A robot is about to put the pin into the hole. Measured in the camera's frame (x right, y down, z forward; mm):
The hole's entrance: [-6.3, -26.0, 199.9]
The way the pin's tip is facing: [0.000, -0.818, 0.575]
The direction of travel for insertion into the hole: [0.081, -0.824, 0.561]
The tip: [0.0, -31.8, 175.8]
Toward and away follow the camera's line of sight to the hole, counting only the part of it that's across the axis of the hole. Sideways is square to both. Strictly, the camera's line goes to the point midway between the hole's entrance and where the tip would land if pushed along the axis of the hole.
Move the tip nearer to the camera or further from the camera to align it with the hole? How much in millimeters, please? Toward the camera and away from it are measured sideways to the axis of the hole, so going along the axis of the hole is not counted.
Further, 23.8 mm
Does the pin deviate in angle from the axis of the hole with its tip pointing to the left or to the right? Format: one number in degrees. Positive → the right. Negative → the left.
-5
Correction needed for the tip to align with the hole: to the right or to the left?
Left
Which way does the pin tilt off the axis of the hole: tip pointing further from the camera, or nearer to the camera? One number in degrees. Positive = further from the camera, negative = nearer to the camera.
+1
